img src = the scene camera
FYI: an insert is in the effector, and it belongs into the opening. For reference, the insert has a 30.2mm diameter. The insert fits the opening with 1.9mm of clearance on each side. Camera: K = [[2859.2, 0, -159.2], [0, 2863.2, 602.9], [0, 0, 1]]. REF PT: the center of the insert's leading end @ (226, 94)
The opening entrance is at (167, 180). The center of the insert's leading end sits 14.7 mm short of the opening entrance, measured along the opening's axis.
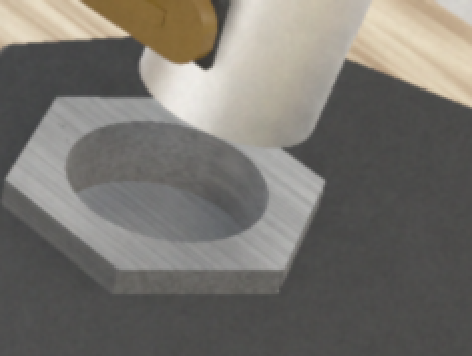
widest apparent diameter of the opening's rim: 206 px
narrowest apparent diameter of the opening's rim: 116 px
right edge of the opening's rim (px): (268, 203)
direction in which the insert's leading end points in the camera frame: [-0.28, 0.74, 0.62]
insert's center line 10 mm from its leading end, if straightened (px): (239, 41)
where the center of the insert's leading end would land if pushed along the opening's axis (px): (208, 168)

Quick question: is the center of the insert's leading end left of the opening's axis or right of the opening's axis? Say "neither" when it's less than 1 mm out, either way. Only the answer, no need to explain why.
right

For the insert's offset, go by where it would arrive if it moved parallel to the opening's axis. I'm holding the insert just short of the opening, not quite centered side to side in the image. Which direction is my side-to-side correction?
Leftward.

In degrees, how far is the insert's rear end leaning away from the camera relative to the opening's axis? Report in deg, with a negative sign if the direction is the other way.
6

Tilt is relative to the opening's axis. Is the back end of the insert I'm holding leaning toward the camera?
No.

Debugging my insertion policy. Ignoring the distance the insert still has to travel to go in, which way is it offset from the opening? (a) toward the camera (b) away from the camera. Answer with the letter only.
b

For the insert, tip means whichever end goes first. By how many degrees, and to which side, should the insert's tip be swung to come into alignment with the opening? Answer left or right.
9 degrees, right
